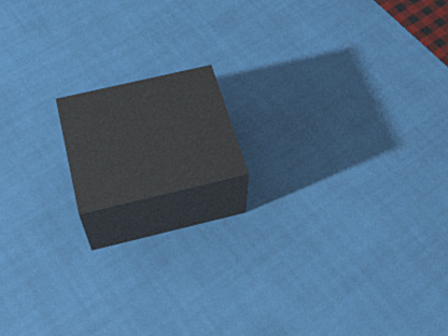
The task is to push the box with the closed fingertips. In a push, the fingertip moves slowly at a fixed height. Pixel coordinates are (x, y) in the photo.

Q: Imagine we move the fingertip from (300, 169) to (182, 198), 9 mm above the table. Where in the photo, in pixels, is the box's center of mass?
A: (152, 156)

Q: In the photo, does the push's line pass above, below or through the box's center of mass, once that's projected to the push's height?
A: Below it

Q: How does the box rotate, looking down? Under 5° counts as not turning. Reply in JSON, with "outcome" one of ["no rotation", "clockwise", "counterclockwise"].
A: {"outcome": "clockwise"}
